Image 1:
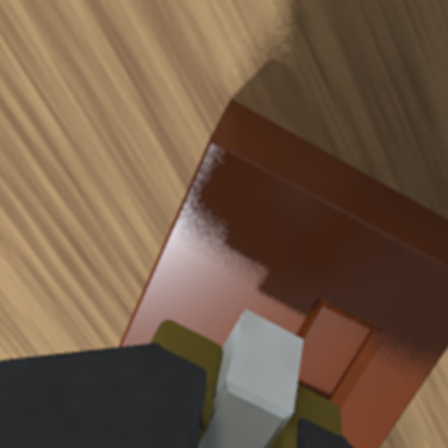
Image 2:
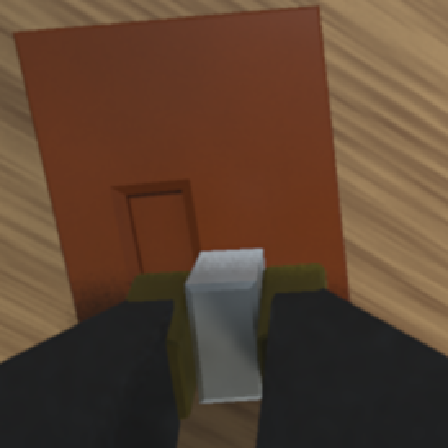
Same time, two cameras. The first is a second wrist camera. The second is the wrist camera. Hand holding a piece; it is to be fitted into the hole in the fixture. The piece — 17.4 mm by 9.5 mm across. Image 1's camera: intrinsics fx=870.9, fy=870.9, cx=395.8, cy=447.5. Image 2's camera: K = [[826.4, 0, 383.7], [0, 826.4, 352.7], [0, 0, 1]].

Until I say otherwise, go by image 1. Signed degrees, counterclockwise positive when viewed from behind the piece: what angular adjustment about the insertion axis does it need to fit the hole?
+3

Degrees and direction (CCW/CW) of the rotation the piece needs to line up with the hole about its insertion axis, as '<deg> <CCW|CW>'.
3 CCW

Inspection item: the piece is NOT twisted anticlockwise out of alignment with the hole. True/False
True

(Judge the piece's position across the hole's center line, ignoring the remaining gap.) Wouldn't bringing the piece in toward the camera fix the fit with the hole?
No

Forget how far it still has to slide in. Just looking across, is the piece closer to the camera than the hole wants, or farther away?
closer

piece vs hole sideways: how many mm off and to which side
12.2 mm, left

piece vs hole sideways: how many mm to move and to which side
12.2 mm, right

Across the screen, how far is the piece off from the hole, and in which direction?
12.2 mm to the left
